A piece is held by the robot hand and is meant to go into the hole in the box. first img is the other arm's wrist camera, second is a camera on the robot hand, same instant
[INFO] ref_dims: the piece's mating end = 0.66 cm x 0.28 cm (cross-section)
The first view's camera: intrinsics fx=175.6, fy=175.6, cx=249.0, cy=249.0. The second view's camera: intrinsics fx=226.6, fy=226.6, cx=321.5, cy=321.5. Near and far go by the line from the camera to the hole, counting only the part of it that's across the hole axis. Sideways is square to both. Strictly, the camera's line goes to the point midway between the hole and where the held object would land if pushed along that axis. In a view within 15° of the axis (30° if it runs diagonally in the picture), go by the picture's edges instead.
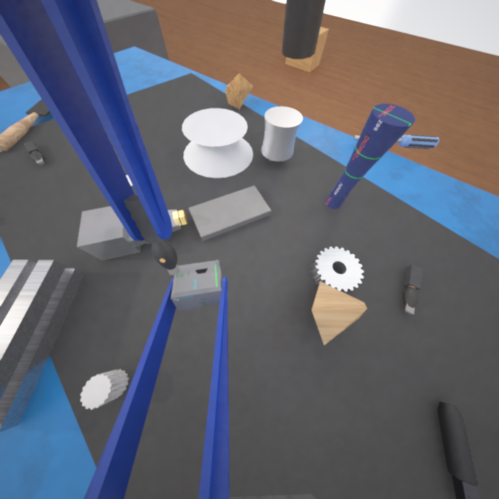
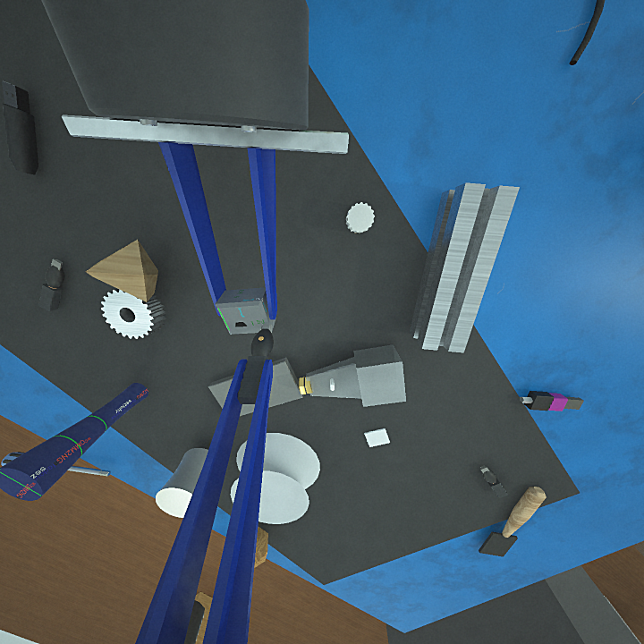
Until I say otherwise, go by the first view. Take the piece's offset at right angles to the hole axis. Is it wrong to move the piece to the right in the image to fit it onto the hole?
No

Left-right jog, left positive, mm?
-15 mm

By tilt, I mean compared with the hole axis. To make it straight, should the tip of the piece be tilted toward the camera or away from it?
The tip should be tilted 6° away from the camera.

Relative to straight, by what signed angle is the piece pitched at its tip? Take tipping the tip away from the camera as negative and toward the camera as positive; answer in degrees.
+6°

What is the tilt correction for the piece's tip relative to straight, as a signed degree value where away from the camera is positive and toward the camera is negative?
+6°
